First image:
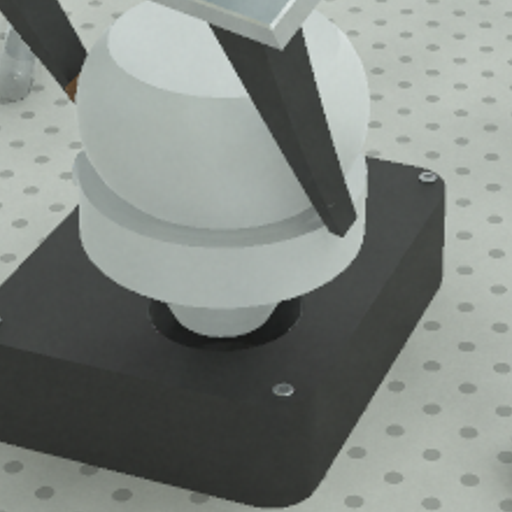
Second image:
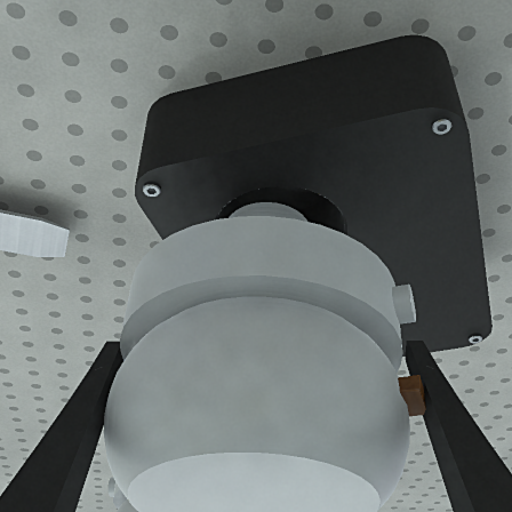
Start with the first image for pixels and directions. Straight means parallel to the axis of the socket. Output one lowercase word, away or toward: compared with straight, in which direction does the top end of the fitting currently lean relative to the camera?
toward
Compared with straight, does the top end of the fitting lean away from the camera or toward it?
toward
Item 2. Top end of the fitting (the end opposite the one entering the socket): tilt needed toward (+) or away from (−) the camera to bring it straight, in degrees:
-2°
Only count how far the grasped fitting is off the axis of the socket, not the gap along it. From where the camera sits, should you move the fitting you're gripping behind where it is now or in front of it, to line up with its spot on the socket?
Behind
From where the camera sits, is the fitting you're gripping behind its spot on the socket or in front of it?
In front
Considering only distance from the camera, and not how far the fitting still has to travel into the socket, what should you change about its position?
Move it farther from the camera
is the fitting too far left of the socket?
yes
